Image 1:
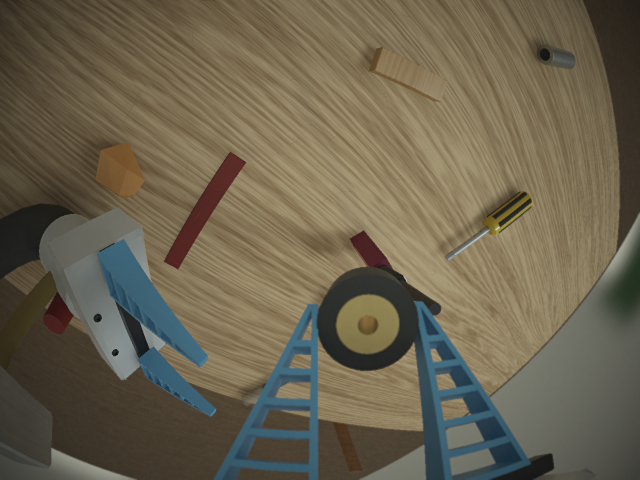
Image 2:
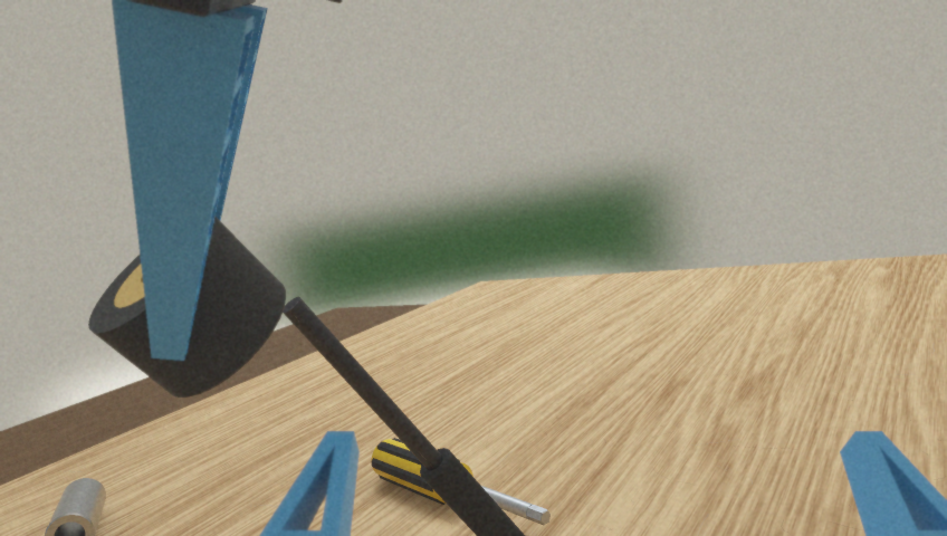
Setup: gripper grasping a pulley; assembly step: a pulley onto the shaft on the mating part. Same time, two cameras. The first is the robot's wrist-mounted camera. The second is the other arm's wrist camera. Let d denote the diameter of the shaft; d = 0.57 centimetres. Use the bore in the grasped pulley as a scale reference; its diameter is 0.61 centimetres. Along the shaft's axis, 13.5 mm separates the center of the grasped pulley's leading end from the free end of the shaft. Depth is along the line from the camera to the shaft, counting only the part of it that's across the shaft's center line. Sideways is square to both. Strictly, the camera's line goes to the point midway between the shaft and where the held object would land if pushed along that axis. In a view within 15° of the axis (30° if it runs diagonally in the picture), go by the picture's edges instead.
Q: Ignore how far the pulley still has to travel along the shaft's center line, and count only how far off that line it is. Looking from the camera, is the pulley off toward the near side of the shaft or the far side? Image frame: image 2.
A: Near side
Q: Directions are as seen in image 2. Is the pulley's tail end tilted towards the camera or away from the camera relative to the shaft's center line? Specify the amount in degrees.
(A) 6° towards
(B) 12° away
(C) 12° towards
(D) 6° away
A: A
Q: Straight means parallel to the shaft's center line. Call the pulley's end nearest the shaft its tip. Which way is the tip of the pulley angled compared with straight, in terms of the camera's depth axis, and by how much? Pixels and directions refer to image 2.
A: Away from the camera, 6°
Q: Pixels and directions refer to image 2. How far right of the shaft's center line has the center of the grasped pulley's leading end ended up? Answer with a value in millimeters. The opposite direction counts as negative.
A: -15
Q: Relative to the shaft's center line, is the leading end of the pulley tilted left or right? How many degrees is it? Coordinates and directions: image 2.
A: 3° right
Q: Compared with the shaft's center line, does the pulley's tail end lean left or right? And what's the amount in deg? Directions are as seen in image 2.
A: 3° left
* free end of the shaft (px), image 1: [435, 309]
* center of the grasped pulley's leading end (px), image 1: [366, 308]
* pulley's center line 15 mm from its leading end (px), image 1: [367, 319]
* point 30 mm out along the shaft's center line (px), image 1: [466, 331]
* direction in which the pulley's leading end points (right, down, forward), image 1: [0.13, -0.02, 0.99]
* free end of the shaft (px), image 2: [291, 304]
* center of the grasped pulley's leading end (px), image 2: [228, 337]
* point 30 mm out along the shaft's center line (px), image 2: [208, 214]
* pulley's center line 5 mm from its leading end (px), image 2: [211, 322]
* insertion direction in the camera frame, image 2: [0.53, 0.73, 0.43]
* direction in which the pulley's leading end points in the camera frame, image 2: [0.51, 0.68, 0.53]
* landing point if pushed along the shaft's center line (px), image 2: [272, 381]
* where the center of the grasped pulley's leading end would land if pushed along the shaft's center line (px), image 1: [361, 299]
